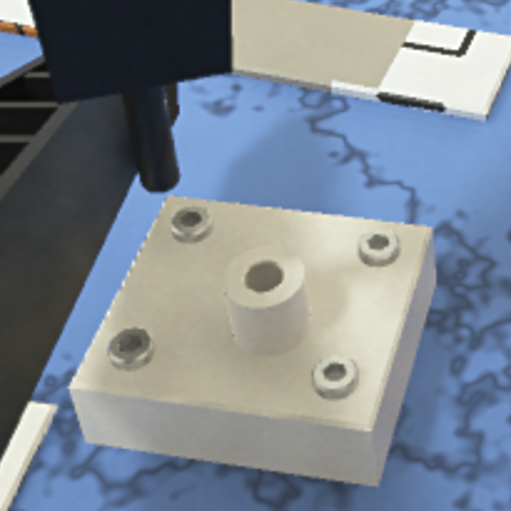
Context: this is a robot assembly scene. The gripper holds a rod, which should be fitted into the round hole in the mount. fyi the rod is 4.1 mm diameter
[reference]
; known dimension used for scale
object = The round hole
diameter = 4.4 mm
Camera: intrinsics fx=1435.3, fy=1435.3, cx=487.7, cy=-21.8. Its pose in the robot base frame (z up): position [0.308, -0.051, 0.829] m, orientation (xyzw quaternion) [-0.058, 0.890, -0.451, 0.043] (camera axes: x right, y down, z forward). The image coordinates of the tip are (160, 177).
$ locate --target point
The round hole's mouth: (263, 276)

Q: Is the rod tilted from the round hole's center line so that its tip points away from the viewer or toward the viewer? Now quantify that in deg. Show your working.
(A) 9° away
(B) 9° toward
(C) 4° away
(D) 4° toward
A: If it were straight, the rod would be seen about 48° from end-on
It's seen about 39° from end-on
Its rear end leans 48 - 39 = 9° toward the viewer, so its tip points away from the viewer
So: A
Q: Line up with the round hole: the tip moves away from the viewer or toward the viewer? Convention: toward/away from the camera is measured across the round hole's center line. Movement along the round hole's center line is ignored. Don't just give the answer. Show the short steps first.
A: Tip at (160, 177), round hole at (263, 276)
Gap along the axis ≈ 18.6 mm
Pushed straight in, it lands at (186, 298)
Its miss has a component of 4.6 px toward the viewer
Scale that way ≈ 6.6 px/mm
Offset = 4.6 / 6.6 = 0.7 mm
So: Away
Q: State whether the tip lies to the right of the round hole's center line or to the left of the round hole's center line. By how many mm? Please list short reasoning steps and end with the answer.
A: Tip at (160, 177), round hole at (263, 276)
Gap along the axis ≈ 18.6 mm
Pushed straight in, it lands at (186, 298)
Its miss has a component of 79.7 px to the left
Scale that way ≈ 9.12 px/mm
Offset = 79.7 / 9.12 = 8.7 mm
So: Left, 8.7 mm
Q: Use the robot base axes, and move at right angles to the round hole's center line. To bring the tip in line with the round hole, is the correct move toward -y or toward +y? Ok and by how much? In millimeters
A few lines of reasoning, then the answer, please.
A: Move to the right ≈ 8.7 mm, along [-0.91, -0.42, 0.00]
Move away from the viewer ≈ 0.7 mm, along [0.42, -0.91, 0.00]
y: 8.7 × -0.42 + 0.7 × -0.91 = -4.3 mm
So: -y, 4.3 mm
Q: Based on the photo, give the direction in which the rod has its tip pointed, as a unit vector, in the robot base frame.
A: [0.08, -0.14, -0.99]
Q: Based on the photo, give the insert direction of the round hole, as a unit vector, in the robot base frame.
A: [0.00, 0.00, -1.00]
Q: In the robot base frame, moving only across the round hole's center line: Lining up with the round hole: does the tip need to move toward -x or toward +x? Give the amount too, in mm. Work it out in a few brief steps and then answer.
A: Move to the right ≈ 8.7 mm, along [-0.91, -0.42, 0.00]
Move away from the viewer ≈ 0.7 mm, along [0.42, -0.91, 0.00]
x: 8.7 × -0.91 + 0.7 × 0.42 = -7.6 mm
So: -x, 7.6 mm
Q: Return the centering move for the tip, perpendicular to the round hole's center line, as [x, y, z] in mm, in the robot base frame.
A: [-7.6, -4.3, 0.0]
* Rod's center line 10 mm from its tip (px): (147, 115)
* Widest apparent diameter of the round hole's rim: 39 px
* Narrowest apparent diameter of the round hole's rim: 28 px
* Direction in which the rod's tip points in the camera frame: [-0.04, 0.71, 0.70]
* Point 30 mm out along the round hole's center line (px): (228, 72)
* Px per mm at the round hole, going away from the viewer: 6.5
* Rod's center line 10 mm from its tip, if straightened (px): (144, 105)
